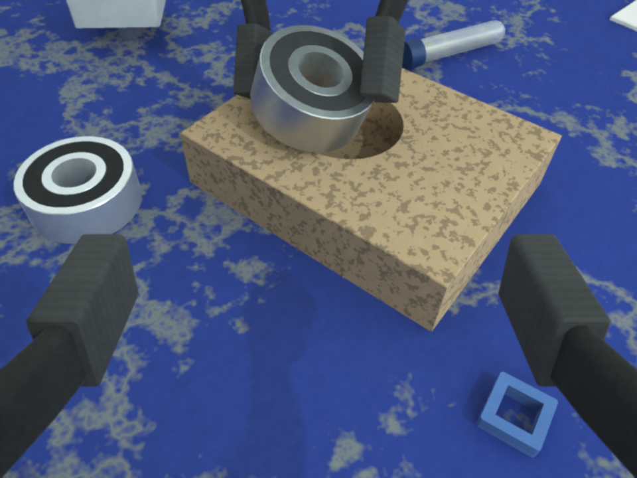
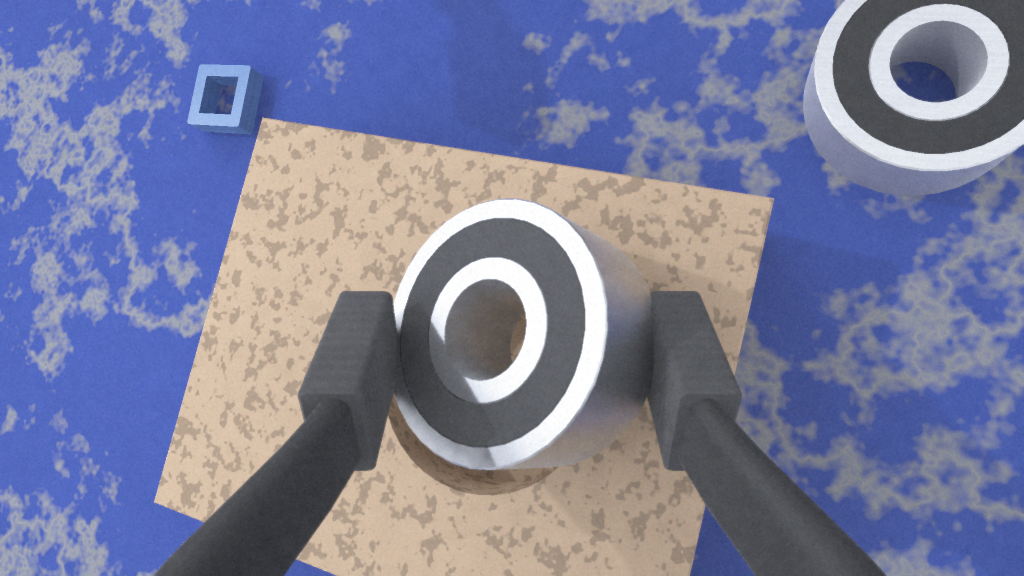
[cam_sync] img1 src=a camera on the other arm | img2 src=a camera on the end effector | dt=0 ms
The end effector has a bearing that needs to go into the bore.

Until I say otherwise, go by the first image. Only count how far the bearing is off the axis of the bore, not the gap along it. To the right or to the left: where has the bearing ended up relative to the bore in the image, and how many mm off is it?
To the left, 15.5 mm
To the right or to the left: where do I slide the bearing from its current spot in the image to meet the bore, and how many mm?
To the right, 15.5 mm
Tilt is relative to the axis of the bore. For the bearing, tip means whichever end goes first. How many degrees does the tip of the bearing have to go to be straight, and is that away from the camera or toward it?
11°, toward the camera
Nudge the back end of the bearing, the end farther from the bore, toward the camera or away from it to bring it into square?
Away from it
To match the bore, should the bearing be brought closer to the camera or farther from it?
Farther
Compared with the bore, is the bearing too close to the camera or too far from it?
Too close
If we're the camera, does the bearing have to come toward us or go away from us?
away from us
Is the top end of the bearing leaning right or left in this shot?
Right.
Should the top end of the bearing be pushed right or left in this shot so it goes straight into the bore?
Left.
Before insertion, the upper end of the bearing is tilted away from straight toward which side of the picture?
Right
